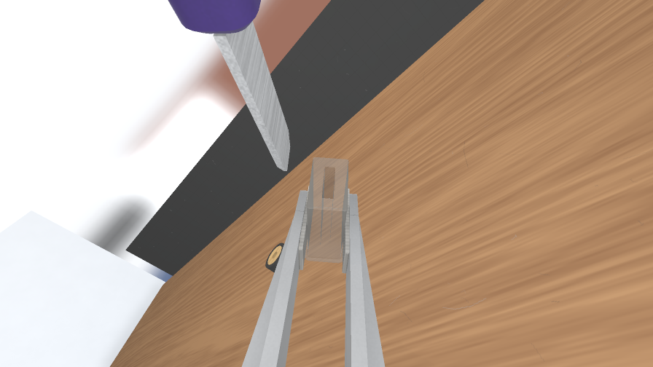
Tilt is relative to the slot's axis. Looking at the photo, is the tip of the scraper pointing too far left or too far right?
It's pointing too far right.
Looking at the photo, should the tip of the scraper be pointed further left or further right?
It should be pointed further left.
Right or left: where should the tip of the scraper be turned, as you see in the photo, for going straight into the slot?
left
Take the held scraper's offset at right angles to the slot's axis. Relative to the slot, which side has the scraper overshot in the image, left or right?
Left
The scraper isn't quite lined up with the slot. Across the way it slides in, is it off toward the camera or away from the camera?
away
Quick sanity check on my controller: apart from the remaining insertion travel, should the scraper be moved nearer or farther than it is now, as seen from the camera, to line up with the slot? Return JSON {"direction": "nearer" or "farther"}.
{"direction": "nearer"}
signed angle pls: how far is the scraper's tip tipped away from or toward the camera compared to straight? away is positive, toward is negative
+18°
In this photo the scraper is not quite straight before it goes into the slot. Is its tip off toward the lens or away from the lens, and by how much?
Away from the lens, 18°
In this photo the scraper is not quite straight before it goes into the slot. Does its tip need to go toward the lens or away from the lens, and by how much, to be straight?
Toward the lens, 18°
